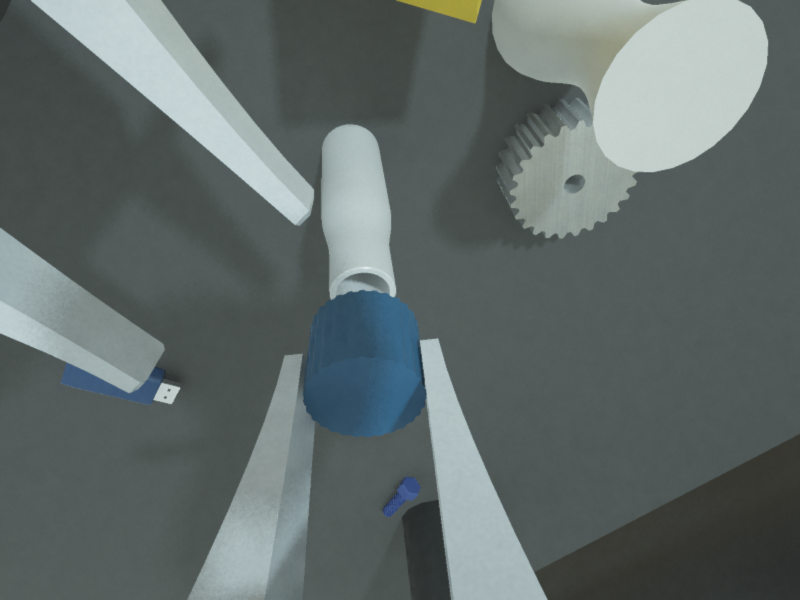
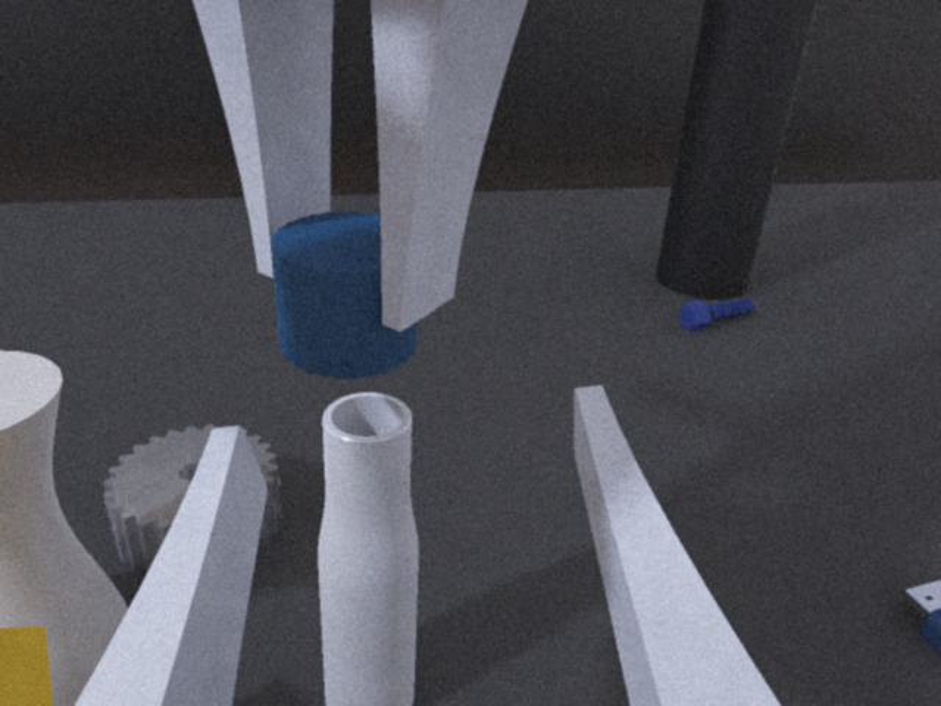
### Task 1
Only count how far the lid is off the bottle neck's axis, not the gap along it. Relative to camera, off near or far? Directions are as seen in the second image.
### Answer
Near
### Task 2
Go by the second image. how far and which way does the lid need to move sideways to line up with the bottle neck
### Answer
3 mm right
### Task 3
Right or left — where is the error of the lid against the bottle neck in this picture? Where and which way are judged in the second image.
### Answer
Left
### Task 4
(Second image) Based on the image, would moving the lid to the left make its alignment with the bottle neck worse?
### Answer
Yes
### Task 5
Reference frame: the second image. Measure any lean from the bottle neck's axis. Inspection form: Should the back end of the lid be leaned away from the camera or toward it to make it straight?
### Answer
The back end should be leaned 4° away from the camera.
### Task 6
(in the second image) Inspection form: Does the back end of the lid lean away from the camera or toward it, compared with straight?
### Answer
The back end leans 4° toward the camera.
